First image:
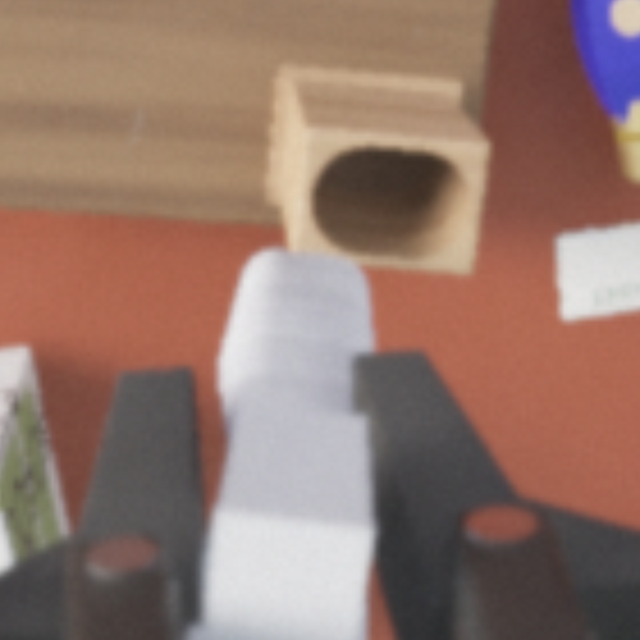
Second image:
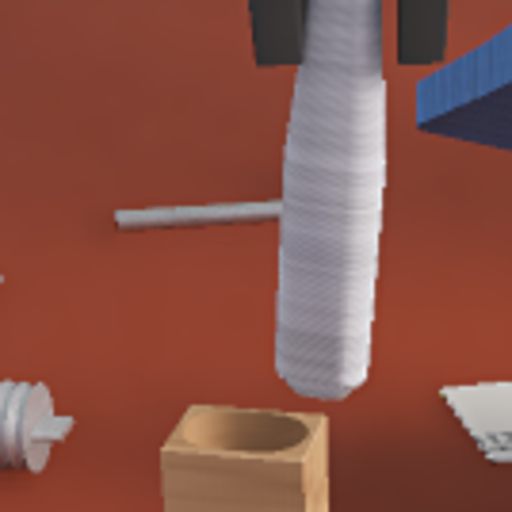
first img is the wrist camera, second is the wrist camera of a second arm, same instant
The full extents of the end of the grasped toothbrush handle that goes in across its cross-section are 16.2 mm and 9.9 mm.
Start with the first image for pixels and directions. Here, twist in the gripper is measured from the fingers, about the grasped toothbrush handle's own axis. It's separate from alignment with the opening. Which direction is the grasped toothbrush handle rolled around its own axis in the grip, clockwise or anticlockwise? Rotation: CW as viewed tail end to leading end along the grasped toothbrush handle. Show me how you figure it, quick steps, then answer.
Across its leading end, its midline runs from [269, 278] to [341, 287]
Square in the fingers, that would run from [269, 284] to [342, 281]
So it's rolled about 10° clockwise
Answer: clockwise

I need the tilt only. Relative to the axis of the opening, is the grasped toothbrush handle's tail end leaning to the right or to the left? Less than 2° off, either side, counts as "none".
left

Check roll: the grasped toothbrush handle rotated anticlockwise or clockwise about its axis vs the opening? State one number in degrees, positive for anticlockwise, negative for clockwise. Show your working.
Across its leading end, its midline runs from [269, 278] to [341, 287]
Matched to the opening, that would run from [269, 279] to [341, 286]
So it's rolled about 2° clockwise
Answer: -2

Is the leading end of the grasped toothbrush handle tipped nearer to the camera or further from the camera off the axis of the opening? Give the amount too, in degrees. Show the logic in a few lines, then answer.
Leading end at [305, 283]
50 mm back along its center line: [296, 397]
If it were straight, that would be at [336, 441]
The difference has a component of 52.3 px nearer to the camera
At about 9.19 px/mm, that's 52.3 / 9.19 = 5.7 mm
Its tail end leans asin(5.7 / 50) = 7° that way, so its leading end points further from the camera
Answer: 7° further

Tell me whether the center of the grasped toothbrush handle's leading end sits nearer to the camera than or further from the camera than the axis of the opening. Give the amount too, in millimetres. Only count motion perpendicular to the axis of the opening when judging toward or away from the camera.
5.9 mm further

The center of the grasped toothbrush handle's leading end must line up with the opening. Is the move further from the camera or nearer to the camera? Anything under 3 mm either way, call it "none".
nearer
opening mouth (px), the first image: [391, 203]
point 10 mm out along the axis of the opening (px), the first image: [400, 223]
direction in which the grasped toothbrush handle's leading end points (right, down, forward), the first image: [0.04, -0.34, 0.94]
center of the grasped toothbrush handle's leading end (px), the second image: [319, 389]
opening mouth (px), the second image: [245, 430]
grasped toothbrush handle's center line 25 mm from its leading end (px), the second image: [328, 258]
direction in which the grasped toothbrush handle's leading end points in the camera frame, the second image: [-0.08, 0.82, 0.57]
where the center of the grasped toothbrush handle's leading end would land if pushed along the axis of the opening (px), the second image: [319, 409]
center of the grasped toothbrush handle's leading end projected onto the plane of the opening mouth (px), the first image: [303, 273]
